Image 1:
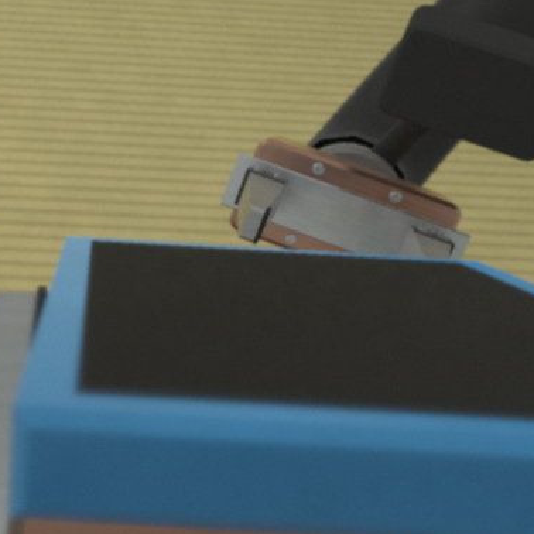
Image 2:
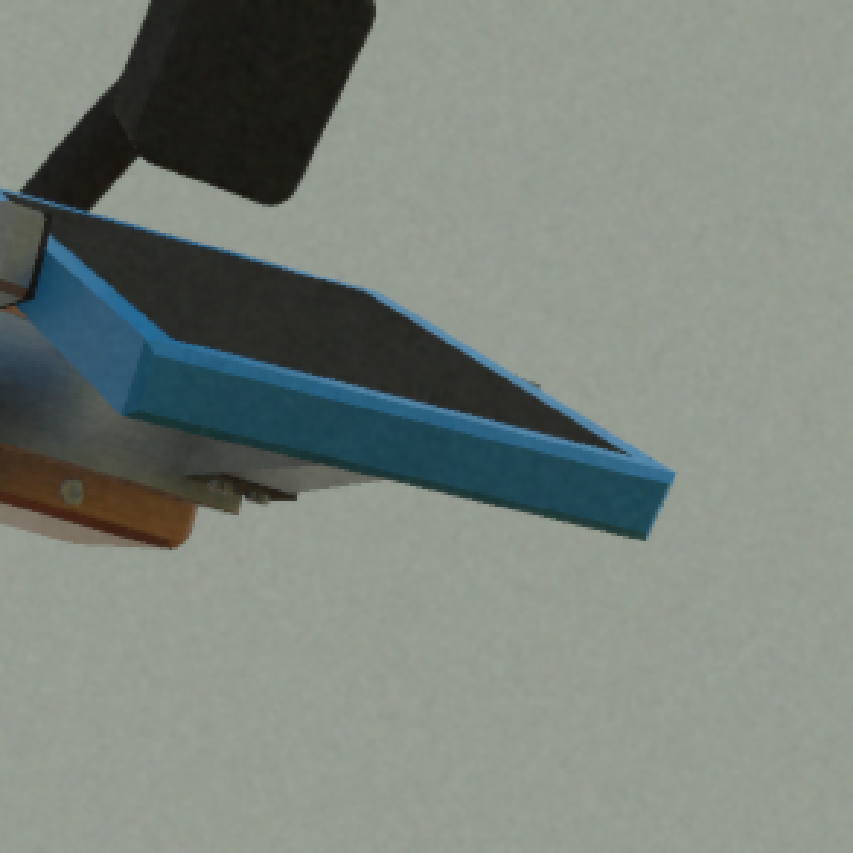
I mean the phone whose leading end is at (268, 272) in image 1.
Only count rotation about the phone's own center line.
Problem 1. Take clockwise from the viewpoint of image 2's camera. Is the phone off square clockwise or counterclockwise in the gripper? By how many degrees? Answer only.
Counterclockwise, 3°
